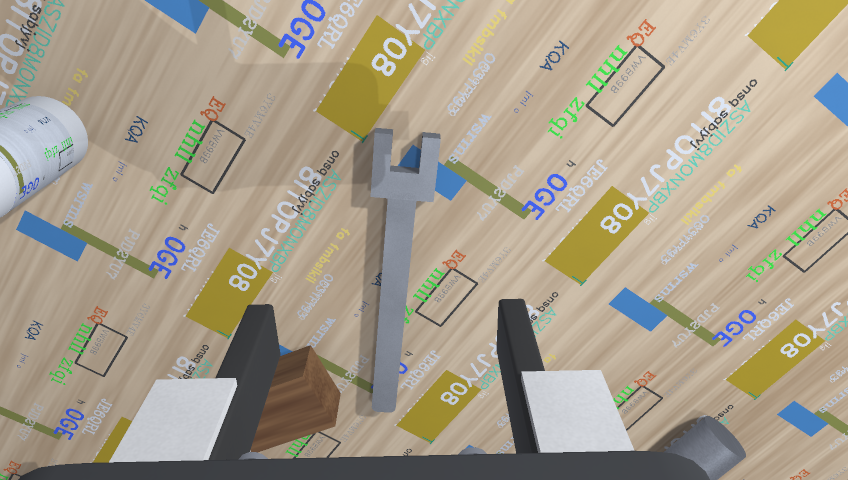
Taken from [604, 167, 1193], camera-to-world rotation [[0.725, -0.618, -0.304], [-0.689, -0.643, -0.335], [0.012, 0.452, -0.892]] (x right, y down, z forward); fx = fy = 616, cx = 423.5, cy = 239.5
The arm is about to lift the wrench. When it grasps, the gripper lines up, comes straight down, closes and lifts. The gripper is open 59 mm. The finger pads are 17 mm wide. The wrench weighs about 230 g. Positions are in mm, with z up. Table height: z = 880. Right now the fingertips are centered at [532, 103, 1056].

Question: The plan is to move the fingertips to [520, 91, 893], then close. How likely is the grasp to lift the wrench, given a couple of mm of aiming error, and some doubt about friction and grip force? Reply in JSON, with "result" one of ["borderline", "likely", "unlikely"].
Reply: {"result": "unlikely"}

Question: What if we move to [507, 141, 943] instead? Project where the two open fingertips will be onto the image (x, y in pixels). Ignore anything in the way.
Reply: [224, 156] and [363, 153]

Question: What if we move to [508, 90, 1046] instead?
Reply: [266, 381] and [462, 377]

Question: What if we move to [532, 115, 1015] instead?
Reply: [276, 234] and [459, 230]

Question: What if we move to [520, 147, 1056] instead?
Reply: [112, 253] and [347, 248]
